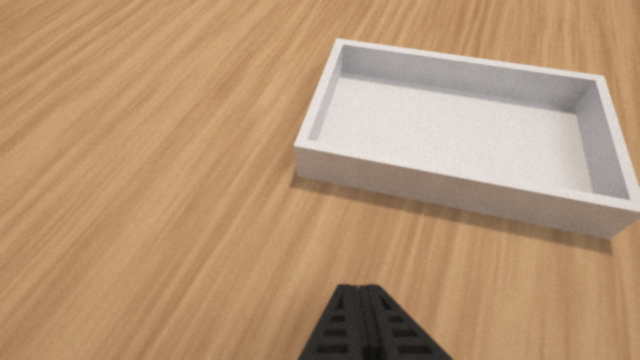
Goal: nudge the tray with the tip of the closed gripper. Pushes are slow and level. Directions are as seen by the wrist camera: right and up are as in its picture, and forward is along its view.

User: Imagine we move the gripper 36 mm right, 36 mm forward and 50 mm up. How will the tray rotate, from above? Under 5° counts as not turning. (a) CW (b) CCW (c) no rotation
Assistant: c
